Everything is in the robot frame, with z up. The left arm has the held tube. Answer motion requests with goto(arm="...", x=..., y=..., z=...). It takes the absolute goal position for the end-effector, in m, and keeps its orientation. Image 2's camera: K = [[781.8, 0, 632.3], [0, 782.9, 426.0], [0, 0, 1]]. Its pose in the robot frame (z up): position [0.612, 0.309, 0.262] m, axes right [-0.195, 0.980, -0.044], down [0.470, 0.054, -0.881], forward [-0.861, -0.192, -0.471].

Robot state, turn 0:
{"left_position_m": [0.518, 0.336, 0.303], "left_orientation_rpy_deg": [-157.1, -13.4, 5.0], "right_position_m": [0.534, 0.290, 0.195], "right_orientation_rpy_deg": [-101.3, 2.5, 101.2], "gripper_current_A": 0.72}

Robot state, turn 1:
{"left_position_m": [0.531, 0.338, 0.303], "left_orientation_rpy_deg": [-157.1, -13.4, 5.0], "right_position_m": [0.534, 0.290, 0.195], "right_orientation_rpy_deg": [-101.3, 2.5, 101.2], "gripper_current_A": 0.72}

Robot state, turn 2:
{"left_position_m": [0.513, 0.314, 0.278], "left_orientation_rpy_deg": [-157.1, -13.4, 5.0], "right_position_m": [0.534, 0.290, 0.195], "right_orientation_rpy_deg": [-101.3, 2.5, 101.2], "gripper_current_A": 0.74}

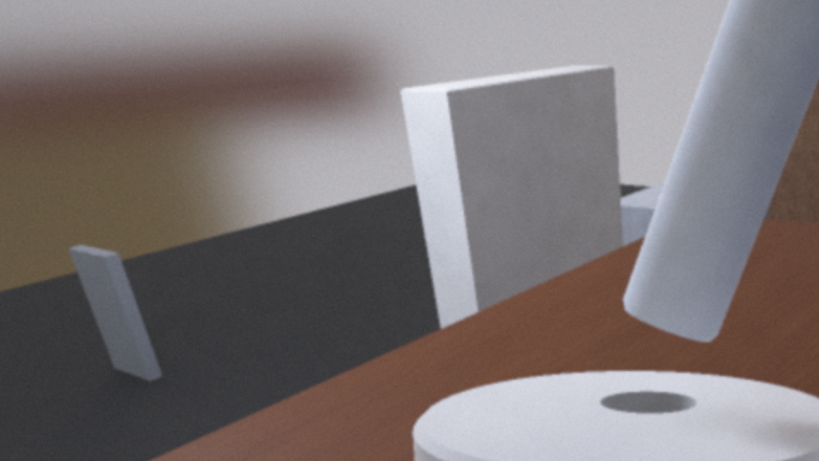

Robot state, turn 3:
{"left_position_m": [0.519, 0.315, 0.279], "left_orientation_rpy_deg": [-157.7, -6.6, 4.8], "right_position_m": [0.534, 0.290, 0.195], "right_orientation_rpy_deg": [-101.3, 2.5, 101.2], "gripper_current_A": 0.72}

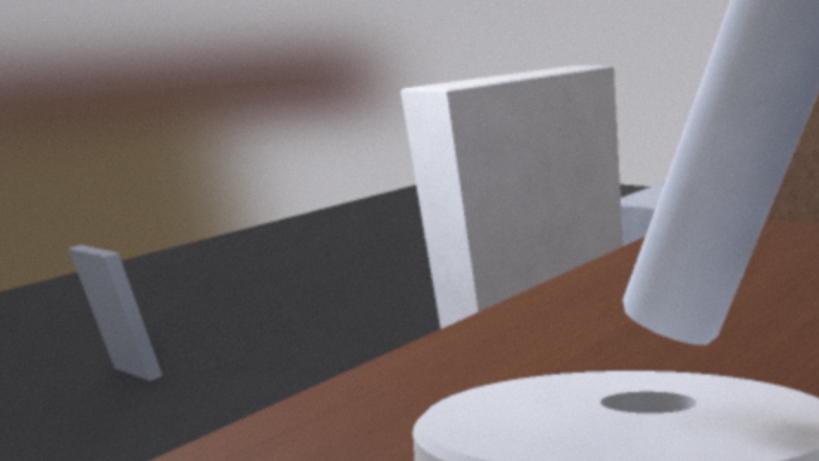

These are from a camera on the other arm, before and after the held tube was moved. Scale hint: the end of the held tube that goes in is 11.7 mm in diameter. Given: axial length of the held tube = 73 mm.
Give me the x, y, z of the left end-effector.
[0.519, 0.315, 0.279]
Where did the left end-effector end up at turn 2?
[0.513, 0.314, 0.278]
